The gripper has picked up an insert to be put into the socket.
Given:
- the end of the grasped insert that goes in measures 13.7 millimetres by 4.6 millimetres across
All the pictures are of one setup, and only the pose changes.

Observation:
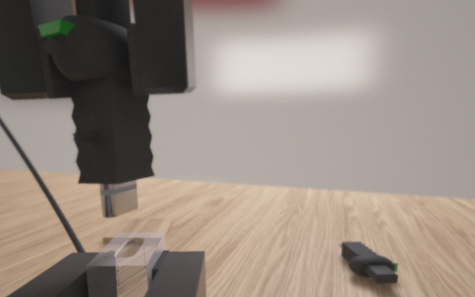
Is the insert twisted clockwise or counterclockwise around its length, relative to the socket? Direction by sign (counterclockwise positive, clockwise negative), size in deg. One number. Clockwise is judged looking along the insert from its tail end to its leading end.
-20.1
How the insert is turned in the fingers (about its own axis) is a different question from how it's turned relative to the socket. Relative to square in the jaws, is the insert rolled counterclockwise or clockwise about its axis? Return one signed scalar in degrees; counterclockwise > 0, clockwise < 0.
-19.9
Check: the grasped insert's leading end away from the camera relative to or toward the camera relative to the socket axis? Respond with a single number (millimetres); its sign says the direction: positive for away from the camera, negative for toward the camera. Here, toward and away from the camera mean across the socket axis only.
+2.0
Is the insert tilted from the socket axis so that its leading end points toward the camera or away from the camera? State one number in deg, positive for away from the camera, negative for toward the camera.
-2.6
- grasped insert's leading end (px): (121, 212)
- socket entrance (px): (130, 246)
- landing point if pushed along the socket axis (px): (124, 245)
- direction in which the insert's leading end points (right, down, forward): [0.05, 0.99, 0.12]

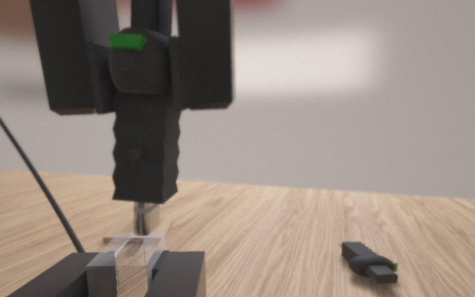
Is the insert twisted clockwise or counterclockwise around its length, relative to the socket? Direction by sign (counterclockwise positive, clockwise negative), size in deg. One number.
-4.1
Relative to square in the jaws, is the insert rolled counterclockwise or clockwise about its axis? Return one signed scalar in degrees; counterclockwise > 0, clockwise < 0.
+0.1
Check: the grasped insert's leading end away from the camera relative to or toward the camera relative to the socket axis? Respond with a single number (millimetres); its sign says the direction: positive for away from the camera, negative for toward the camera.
-2.8
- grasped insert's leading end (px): (146, 228)
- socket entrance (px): (130, 246)
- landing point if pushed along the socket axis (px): (148, 248)
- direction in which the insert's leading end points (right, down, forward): [-0.06, 0.99, 0.14]

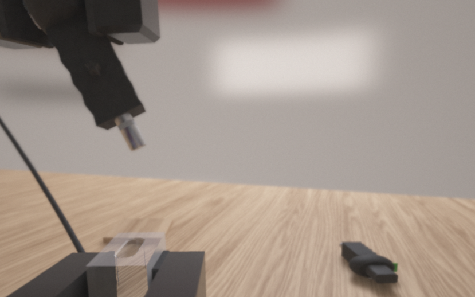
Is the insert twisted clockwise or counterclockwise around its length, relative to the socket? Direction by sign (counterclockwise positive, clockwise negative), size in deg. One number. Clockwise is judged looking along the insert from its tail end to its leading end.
+12.5
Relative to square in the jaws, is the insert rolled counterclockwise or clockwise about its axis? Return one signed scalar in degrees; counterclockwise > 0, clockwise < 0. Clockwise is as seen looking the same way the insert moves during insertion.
+12.8
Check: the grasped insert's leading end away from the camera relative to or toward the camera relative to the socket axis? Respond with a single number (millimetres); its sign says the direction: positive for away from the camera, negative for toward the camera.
+4.9
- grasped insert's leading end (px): (139, 147)
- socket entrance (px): (130, 246)
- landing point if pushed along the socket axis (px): (145, 239)
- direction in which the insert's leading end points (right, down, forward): [0.44, 0.88, 0.14]

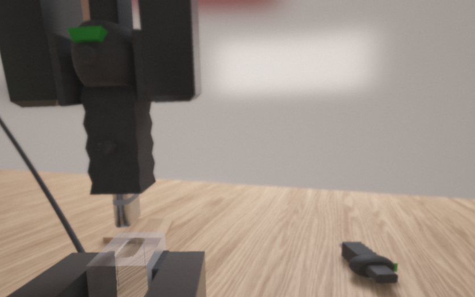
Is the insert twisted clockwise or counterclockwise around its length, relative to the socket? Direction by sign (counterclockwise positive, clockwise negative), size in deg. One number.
0.0
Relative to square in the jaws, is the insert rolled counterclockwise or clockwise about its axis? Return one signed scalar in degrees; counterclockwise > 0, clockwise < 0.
0.0
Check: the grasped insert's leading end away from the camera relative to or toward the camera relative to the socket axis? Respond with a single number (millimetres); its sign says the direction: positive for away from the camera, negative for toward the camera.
0.0
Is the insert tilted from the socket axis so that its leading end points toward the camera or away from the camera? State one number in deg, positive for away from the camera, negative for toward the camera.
0.0
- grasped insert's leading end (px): (128, 220)
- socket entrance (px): (130, 246)
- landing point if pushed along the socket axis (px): (130, 246)
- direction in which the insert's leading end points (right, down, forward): [0.03, 0.99, 0.16]

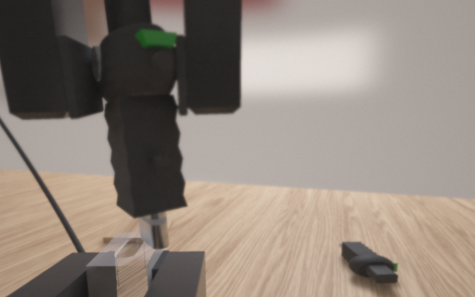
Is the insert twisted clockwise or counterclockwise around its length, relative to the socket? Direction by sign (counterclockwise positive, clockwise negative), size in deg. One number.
+32.8
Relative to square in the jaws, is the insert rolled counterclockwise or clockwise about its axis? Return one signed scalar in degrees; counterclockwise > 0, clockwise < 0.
+25.4
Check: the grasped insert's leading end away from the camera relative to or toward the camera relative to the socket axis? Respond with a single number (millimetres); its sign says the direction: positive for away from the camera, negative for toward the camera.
-10.2
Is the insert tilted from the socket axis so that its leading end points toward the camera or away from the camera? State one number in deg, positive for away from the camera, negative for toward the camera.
-0.8
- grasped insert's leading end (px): (154, 241)
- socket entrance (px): (130, 246)
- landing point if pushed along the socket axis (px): (155, 257)
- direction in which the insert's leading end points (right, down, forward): [0.09, 0.98, 0.16]

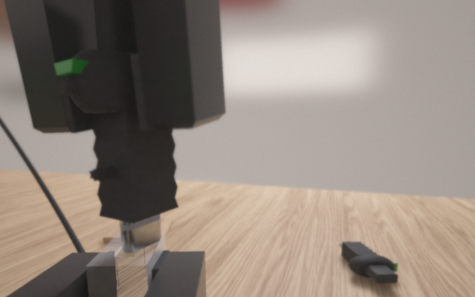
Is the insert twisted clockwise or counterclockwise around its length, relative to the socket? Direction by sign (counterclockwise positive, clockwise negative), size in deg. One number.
-31.5
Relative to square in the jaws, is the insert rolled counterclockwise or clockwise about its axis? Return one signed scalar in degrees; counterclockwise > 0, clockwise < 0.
-14.0
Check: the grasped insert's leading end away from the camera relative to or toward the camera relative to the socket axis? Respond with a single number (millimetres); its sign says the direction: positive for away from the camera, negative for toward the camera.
-3.6
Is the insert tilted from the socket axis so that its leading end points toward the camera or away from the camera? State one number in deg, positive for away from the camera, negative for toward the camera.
0.0
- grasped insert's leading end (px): (142, 244)
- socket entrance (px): (130, 246)
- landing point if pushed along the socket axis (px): (143, 249)
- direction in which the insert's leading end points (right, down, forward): [0.03, 0.99, 0.16]

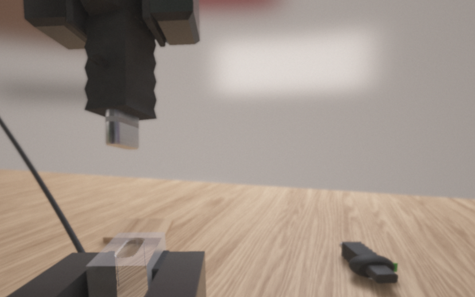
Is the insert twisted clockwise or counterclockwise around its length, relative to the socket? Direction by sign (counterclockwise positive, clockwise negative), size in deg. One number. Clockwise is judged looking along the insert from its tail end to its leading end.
-15.5
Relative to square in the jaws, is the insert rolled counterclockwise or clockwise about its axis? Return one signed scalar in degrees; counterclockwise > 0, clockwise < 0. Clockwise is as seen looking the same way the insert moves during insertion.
-15.5
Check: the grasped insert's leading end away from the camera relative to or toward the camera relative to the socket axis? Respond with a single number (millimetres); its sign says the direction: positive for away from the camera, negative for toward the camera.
+6.1
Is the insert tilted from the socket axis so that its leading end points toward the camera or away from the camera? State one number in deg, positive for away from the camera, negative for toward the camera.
-11.1
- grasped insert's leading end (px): (123, 147)
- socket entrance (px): (130, 246)
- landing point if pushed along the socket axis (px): (130, 239)
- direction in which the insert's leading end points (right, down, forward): [0.02, 1.00, -0.05]

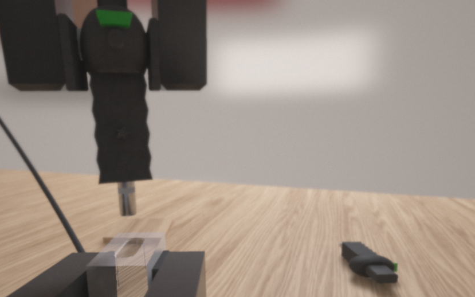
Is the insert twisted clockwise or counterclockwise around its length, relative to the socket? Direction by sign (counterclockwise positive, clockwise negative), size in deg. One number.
+20.1
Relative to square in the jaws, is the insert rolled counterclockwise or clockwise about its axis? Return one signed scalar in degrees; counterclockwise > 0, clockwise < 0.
+4.1
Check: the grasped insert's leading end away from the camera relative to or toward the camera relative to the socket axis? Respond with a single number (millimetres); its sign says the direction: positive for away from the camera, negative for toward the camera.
0.0
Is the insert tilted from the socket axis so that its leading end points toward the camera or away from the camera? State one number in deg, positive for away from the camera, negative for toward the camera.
0.0
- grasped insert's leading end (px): (127, 210)
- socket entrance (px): (130, 246)
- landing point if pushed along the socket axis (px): (130, 246)
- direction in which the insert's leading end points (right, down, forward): [0.03, 0.99, 0.16]
